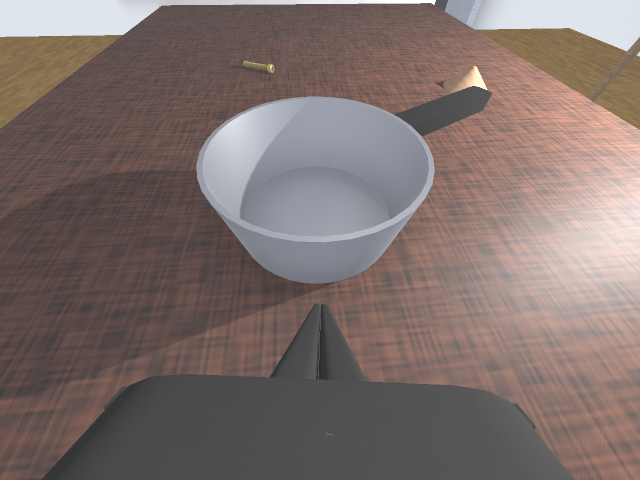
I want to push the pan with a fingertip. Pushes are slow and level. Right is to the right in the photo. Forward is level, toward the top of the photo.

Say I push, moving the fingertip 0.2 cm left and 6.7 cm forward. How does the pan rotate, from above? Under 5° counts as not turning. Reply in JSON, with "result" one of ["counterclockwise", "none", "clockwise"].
{"result": "none"}
